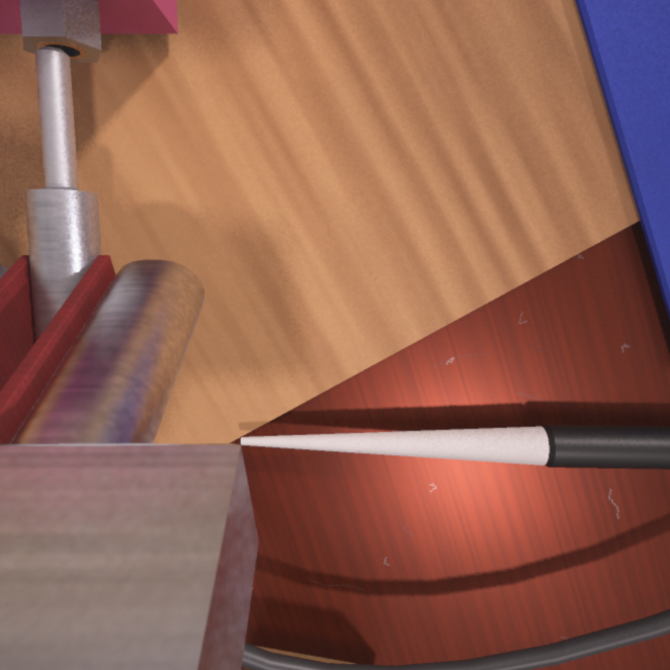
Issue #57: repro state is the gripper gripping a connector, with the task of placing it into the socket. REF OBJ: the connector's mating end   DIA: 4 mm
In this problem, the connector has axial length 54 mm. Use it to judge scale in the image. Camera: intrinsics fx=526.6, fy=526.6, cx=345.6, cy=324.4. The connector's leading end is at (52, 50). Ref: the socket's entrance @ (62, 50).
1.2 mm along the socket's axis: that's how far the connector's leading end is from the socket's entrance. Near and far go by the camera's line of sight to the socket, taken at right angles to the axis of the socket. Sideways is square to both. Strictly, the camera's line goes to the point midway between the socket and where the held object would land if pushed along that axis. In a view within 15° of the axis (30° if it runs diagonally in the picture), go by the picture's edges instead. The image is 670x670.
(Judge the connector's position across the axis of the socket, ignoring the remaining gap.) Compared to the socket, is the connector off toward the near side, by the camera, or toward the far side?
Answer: Toward the near side, 3.0 mm.
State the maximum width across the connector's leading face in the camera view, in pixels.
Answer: 25 px
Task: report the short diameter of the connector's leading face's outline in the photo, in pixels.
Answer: 7 px
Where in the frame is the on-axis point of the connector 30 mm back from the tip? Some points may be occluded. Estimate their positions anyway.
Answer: (68, 282)
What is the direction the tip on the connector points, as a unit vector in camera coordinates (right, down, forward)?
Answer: [0.00, -0.99, -0.13]
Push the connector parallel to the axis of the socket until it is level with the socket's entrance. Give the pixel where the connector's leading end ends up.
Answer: (51, 40)
